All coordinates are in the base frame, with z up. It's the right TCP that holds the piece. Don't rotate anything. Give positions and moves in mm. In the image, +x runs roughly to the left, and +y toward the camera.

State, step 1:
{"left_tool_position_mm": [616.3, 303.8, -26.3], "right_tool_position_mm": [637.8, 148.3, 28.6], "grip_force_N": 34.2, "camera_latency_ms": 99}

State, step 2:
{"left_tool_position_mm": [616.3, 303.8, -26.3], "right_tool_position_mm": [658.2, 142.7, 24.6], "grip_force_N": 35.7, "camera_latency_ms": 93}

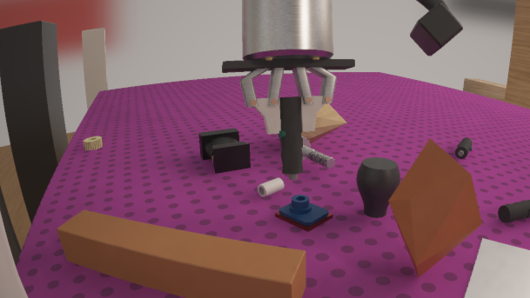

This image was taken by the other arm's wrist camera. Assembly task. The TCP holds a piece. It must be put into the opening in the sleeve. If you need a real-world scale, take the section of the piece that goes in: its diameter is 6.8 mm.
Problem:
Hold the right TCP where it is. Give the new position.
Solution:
[658.2, 142.7, 24.6]
